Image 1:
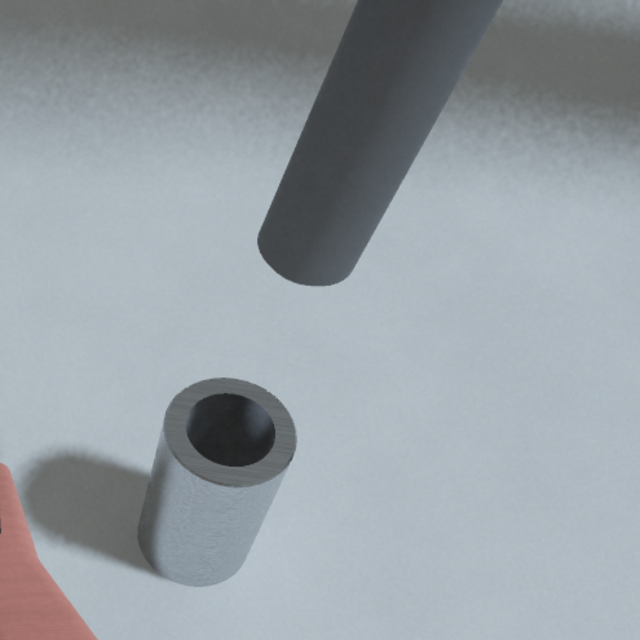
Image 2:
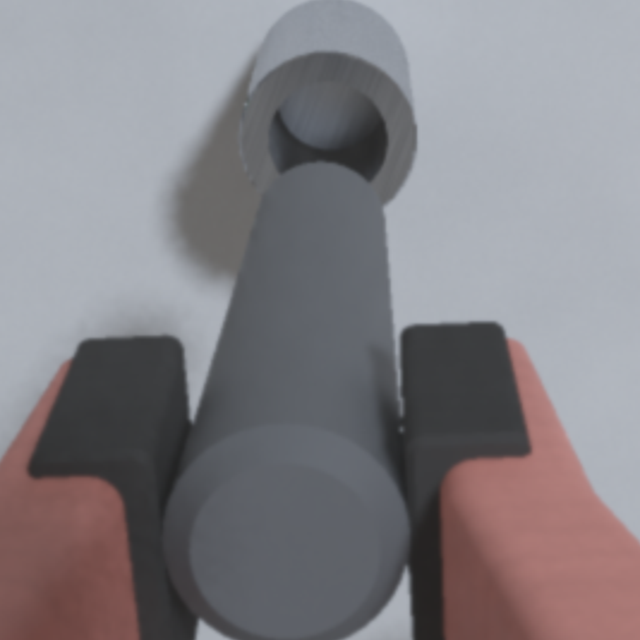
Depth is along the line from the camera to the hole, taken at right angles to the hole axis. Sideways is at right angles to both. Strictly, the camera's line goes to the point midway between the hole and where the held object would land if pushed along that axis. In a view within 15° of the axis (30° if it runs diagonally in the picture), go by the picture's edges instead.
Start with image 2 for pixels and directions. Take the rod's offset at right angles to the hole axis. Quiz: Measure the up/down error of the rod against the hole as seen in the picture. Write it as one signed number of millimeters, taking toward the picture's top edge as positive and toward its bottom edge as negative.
+2.0 mm

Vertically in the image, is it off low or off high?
High

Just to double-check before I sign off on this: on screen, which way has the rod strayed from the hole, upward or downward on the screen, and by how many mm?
Upward, 2.0 mm

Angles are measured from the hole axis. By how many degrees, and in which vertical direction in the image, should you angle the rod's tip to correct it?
6° up
